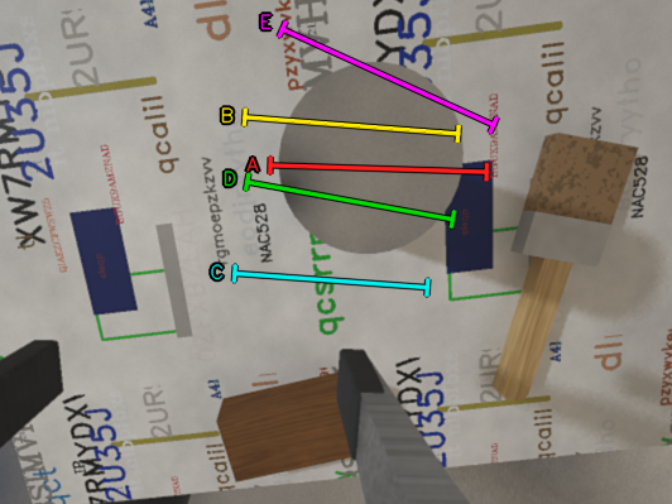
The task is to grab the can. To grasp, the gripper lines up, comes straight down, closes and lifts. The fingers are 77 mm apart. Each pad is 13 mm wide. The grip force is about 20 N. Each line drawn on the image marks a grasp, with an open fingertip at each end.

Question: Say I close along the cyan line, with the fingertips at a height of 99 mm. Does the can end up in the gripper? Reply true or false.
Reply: false
